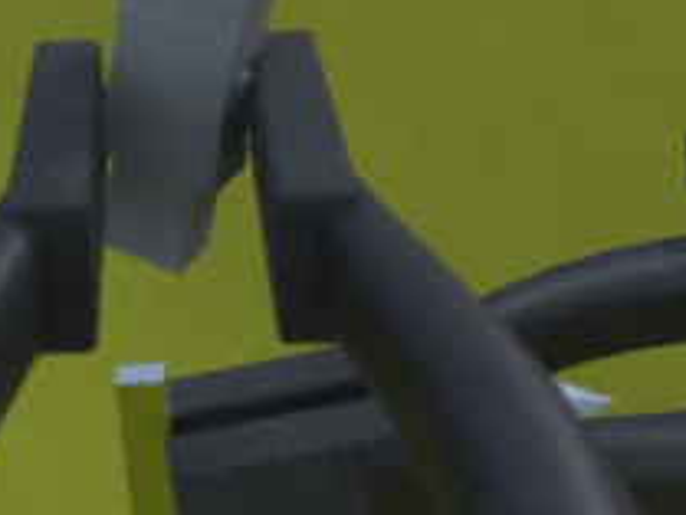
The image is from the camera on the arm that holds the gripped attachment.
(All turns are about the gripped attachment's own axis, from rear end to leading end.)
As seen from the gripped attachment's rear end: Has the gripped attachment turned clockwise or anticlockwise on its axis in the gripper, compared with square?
Clockwise

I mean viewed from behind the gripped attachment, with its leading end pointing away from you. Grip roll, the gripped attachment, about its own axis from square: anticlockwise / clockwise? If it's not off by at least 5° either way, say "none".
Clockwise

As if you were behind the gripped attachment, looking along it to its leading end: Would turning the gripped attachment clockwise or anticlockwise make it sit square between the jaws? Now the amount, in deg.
Anticlockwise, 28°
